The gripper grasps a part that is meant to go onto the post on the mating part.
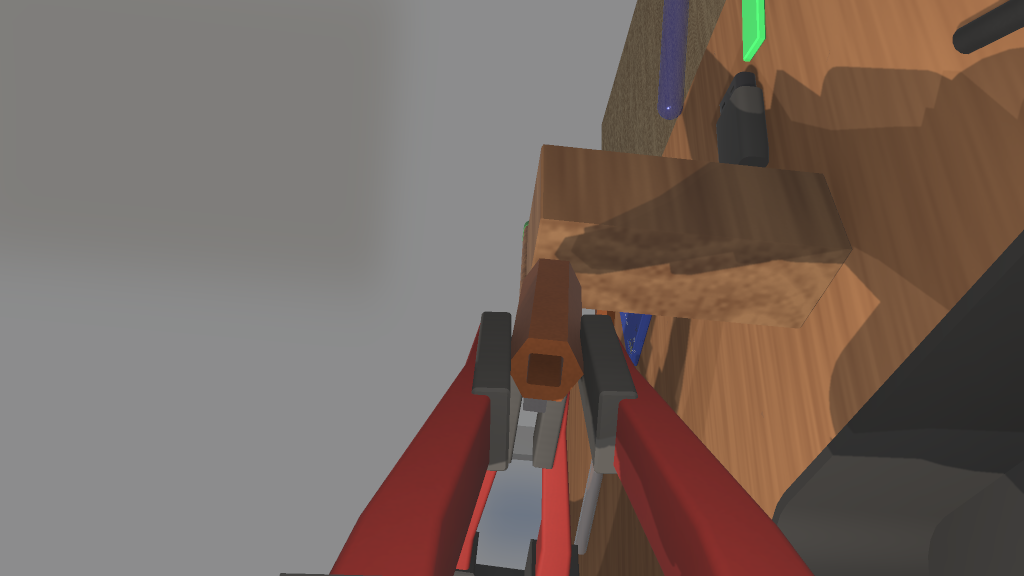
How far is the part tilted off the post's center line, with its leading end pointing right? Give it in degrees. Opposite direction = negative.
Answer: 3

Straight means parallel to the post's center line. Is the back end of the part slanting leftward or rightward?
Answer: It slants leftward.

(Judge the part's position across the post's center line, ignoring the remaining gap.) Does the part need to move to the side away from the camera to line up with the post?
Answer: Yes

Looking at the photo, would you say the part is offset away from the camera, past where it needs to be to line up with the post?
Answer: No

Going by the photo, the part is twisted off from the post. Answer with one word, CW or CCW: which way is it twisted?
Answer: CCW

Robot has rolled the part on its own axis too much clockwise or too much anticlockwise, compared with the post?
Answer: anticlockwise

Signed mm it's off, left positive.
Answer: -5 mm

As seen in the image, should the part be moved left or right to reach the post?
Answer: Left

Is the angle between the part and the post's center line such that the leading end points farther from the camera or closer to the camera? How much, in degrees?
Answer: closer, 1°

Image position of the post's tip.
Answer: (535,401)

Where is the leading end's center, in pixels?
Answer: (552,283)

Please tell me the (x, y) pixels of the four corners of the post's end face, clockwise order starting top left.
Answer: (525,390), (548,392), (545,413), (522,410)

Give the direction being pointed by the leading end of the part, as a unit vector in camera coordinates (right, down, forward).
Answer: [0.08, -0.35, 0.93]

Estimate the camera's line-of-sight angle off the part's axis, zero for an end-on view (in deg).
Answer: 20°

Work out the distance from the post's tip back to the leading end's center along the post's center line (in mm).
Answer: 3 mm

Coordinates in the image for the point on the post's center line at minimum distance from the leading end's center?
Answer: (535,407)

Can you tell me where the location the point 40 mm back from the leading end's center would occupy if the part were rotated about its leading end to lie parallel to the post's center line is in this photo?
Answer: (556,346)
